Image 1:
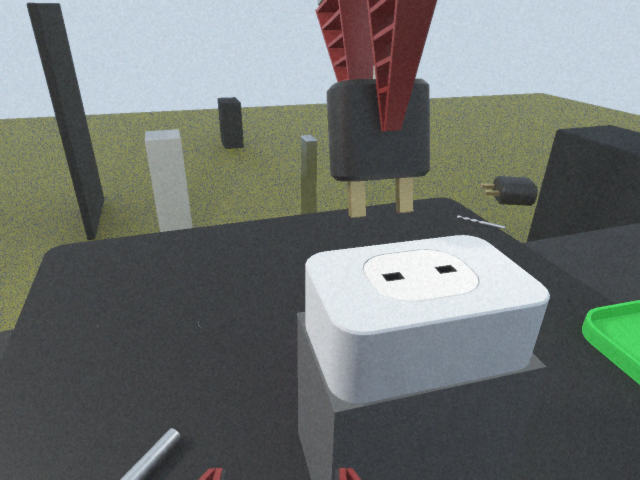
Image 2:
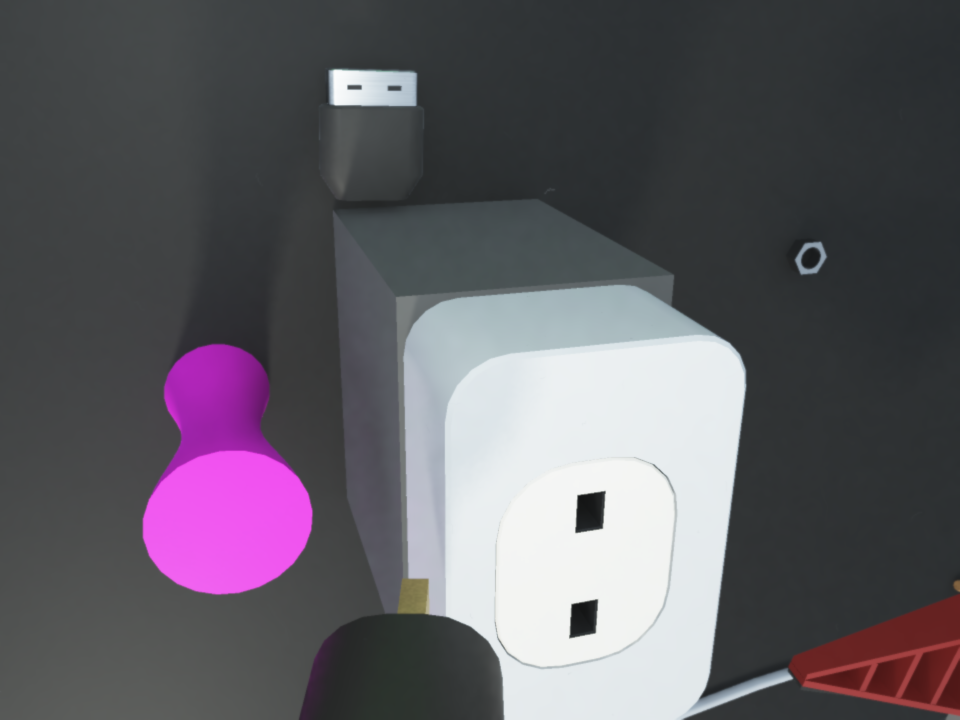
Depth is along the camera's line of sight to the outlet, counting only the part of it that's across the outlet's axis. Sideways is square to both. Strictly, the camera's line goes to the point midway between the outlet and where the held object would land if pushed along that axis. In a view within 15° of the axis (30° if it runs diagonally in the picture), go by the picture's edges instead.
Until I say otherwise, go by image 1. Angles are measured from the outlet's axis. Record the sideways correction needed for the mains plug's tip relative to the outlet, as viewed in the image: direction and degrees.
Left, 7°

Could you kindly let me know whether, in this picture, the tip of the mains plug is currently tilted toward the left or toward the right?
The tip is tilted toward the right.

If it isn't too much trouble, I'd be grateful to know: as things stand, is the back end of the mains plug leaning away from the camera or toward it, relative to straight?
Away

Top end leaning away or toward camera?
away

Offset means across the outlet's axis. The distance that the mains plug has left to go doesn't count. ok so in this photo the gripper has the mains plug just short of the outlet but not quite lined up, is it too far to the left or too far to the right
too far to the left

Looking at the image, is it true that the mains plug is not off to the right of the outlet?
Yes

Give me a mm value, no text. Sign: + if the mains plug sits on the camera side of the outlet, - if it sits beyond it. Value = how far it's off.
-28

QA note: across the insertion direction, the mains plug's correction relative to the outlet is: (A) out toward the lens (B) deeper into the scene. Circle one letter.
A
